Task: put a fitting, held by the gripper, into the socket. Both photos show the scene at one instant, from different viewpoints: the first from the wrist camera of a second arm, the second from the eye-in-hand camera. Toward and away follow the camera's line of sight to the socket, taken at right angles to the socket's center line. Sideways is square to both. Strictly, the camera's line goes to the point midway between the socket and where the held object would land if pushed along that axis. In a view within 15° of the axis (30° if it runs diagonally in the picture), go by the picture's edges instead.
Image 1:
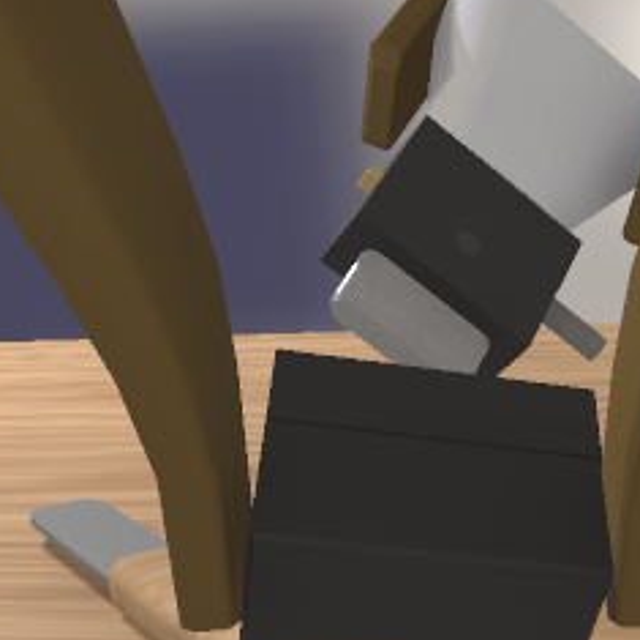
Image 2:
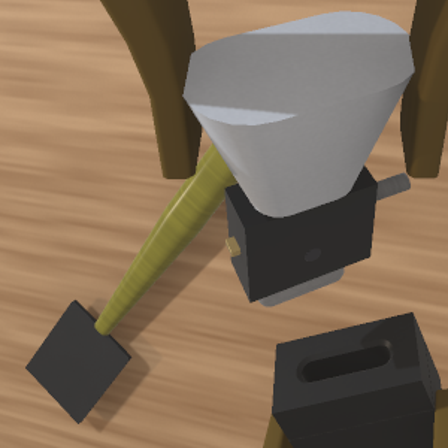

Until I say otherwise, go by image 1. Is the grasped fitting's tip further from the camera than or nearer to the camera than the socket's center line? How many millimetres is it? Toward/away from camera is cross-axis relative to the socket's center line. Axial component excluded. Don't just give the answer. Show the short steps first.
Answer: Image 1: leading end at (395, 350), socket at (425, 432)
Image 2: leading end at (301, 286), socket at (344, 361)
Let g be the gap along the axis, d the offset away from image 1's camera, and s the offset to the right in image 1
s ≈ -3.5 mm
In image 1 it looks 9.1 mm out along the axis: 0.68 g - 0.73 d - 0.01 s = 9.1
In image 2 it looks 16.5 mm out along the axis: 0.65 g + 0.67 d - 0.36 s = 16.5
Solving: g = 18.5 mm, d = 4.8 mm
Answer: further, 4.8 mm
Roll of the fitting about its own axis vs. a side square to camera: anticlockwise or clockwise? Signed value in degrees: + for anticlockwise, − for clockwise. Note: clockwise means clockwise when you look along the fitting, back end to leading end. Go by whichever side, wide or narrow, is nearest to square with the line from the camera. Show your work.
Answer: Across its leading end, its midline runs from (333, 303) to (456, 396)
Square to the camera, that would run from (329, 310) to (461, 390)
So it's rolled about 9° anticlockwise
Answer: +9
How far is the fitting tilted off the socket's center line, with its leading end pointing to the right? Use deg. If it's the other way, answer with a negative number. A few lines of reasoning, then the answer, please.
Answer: Leading end at (395, 350)
50 mm back along its center line: (537, 115)
If it were straight, that would be at (406, 121)
The difference has a component of 128.9 px to the right
At about 7.24 px/mm, that's 128.9 / 7.24 = 17.8 mm
Its back end leans asin(17.8 / 50) = 21° that way, so its leading end points to the left
Answer: -21
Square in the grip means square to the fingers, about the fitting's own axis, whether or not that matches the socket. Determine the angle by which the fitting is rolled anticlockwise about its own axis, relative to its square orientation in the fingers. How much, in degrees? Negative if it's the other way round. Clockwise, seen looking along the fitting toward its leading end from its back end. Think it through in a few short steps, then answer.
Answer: Across its leading end, its midline runs from (333, 303) to (456, 396)
Square in the fingers, that would run from (325, 323) to (466, 378)
So it's rolled about 24° anticlockwise
Answer: +24
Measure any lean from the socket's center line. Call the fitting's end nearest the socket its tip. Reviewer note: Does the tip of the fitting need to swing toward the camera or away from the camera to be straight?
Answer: The tip needs to swing 5° toward the camera.
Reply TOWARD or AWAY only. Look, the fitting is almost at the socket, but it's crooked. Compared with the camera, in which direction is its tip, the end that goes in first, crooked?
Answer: AWAY
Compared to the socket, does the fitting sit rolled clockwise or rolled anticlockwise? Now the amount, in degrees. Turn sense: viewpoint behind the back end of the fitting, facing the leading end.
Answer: anticlockwise, 24°
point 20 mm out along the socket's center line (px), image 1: (428, 310)
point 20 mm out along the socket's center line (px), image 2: (312, 298)
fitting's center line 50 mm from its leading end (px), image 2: (302, 95)
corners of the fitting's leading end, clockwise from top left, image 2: (256, 293), (335, 264), (344, 278), (264, 309)
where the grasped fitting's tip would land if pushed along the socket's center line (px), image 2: (331, 343)
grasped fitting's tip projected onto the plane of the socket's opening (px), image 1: (390, 465)
